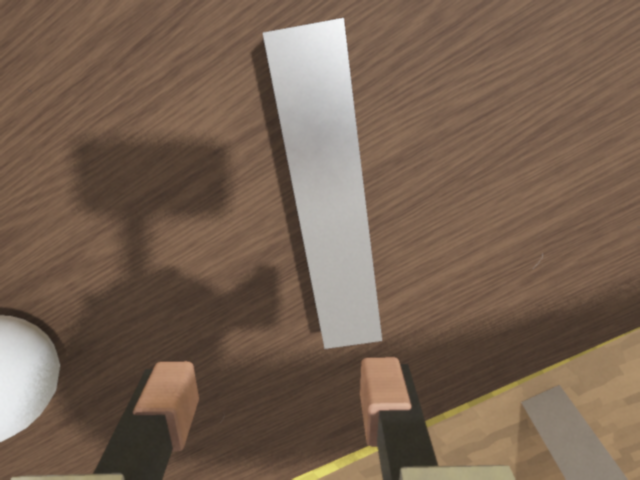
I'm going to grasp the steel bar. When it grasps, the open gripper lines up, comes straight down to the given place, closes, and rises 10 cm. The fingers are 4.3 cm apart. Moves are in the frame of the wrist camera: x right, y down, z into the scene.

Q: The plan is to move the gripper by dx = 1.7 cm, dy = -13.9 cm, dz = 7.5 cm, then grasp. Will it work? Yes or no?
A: No
